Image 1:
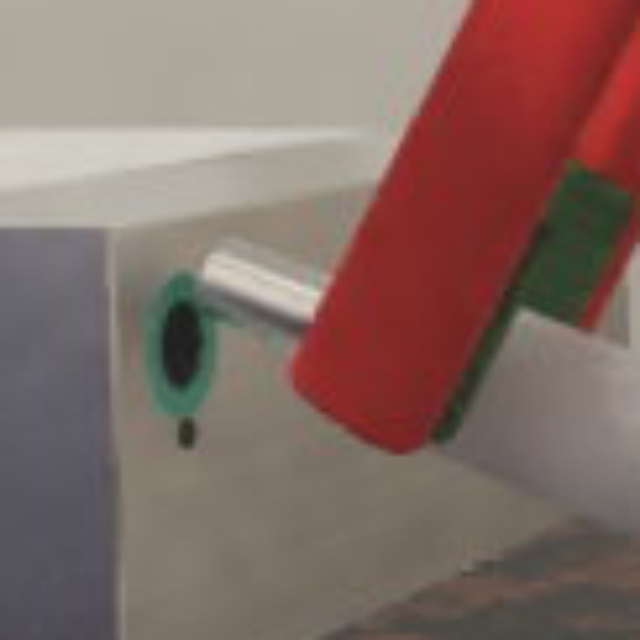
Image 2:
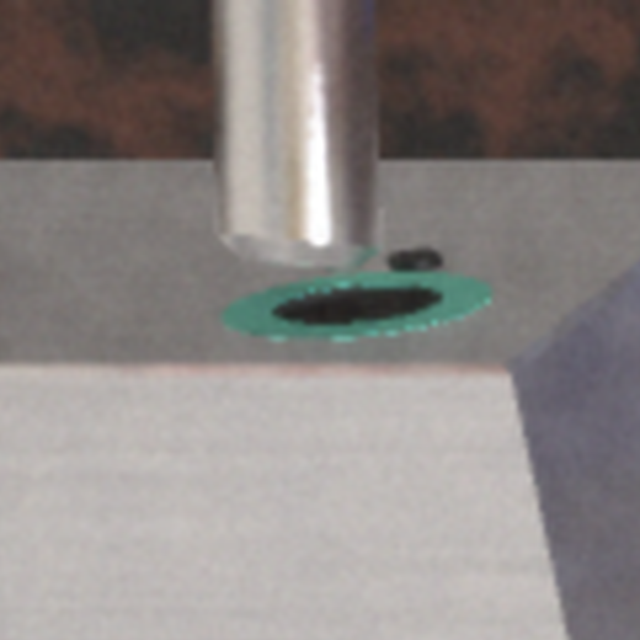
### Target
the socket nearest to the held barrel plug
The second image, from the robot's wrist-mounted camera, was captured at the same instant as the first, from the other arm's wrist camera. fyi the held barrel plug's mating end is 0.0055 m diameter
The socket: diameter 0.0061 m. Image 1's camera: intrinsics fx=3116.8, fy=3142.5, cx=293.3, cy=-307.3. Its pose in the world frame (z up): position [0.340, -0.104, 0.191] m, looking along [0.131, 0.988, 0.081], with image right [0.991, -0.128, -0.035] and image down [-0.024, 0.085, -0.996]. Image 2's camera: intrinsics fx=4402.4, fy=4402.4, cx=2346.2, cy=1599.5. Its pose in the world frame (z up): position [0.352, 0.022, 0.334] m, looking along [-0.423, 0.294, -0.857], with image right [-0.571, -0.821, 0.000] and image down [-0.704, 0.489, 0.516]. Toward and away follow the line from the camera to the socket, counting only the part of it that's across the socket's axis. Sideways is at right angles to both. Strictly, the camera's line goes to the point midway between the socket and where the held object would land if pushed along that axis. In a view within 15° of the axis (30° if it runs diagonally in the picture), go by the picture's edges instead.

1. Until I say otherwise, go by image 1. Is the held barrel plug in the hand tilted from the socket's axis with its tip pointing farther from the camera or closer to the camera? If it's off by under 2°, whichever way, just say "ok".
farther
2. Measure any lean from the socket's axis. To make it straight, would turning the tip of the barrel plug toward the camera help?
Yes
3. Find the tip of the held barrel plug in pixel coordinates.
x=212, y=273
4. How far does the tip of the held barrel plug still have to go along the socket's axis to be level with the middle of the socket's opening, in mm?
2.7 mm
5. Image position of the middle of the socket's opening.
x=181, y=345
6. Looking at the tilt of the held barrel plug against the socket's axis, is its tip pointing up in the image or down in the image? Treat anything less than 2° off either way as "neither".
up
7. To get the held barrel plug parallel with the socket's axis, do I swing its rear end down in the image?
no
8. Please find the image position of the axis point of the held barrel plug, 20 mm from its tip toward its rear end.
x=462, y=374
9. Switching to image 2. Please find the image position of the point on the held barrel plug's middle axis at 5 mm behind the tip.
x=296, y=122
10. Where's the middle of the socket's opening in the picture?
x=358, y=304
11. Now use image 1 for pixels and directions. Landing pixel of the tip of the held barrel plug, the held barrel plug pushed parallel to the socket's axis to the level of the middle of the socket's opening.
x=176, y=272
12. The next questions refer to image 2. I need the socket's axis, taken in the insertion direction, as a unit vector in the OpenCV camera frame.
[0.00, 0.86, 0.52]
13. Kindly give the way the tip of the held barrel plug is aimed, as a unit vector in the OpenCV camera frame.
[-0.08, 0.97, 0.24]
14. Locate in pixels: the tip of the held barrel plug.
x=299, y=264
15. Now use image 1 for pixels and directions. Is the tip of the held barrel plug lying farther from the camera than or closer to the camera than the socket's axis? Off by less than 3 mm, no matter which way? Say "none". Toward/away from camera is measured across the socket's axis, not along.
none
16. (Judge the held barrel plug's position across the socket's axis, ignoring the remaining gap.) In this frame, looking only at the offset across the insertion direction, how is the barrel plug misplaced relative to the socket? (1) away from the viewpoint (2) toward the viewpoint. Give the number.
2
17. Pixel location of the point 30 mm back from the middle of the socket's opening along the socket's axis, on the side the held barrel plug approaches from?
x=593, y=357
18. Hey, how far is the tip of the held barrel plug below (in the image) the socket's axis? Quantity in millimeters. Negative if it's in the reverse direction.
-4.8
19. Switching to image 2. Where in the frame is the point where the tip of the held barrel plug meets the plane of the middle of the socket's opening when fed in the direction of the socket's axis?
x=317, y=339
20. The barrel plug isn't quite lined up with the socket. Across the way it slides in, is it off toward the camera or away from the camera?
toward
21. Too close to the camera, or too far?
Too close.
